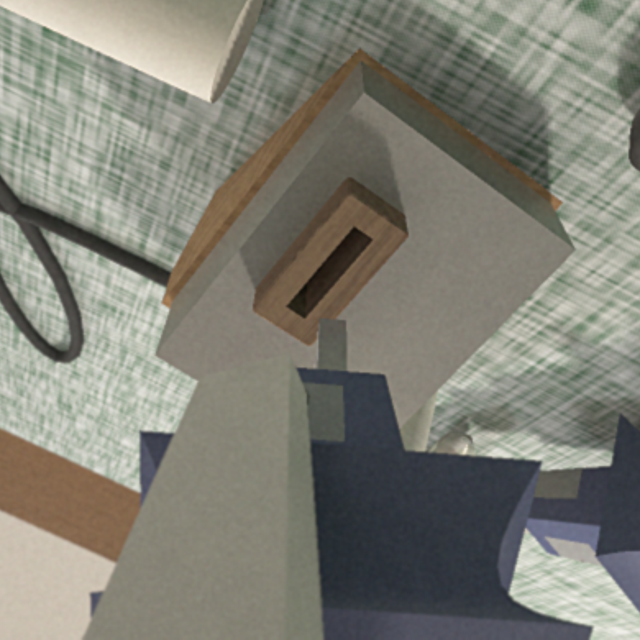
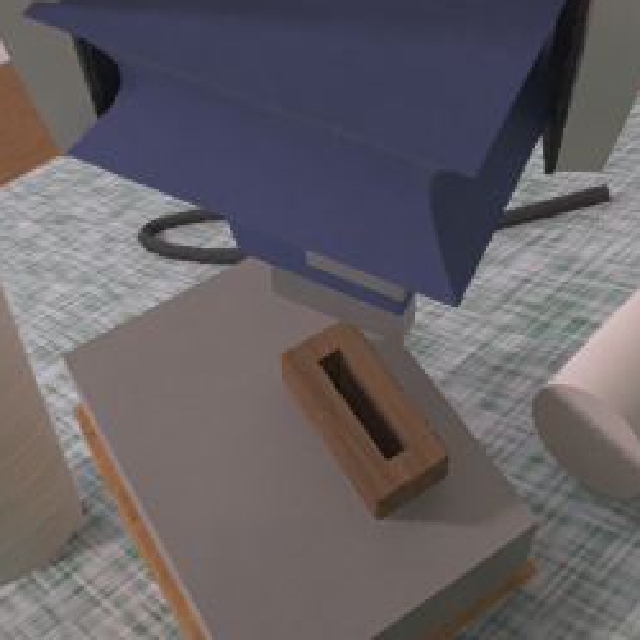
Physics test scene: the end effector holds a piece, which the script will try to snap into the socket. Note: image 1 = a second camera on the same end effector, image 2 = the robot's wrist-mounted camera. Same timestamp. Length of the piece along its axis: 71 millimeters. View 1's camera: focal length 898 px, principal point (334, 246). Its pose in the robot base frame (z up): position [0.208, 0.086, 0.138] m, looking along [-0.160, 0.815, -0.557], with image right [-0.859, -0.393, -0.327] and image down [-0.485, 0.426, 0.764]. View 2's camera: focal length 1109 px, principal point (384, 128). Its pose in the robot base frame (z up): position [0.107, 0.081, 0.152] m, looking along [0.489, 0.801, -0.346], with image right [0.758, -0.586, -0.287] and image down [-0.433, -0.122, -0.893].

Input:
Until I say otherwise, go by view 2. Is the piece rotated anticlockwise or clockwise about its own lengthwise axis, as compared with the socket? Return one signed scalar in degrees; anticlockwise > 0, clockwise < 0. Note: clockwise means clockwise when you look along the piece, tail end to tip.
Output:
32
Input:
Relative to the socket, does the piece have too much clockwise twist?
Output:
No.
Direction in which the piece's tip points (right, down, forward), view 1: [0.00, -0.45, 0.89]
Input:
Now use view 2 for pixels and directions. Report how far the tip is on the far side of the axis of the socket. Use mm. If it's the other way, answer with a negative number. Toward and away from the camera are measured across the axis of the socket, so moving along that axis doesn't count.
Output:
1.3
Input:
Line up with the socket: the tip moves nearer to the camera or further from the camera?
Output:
Nearer
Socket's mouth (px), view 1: (328, 273)
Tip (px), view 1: (326, 371)
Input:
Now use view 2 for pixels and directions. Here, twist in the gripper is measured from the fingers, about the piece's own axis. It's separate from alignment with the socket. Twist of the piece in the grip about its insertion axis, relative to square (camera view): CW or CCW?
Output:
CW
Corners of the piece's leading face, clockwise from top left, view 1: (319, 318), (345, 320), (333, 422), (309, 420)
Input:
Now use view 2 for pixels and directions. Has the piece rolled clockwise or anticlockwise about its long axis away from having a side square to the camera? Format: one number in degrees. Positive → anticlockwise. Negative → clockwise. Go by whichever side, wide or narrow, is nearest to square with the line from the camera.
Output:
-27
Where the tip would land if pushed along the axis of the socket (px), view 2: (345, 396)
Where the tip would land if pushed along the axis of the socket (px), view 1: (328, 288)
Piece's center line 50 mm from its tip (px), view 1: (323, 612)
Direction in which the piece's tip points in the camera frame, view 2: [-0.02, 0.65, 0.76]
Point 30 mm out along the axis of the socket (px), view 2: (362, 311)
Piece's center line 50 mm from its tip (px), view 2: (338, 88)
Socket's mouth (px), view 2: (362, 402)
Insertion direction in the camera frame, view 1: [0.00, -0.45, 0.89]
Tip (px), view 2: (343, 308)
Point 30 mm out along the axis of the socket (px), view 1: (327, 359)
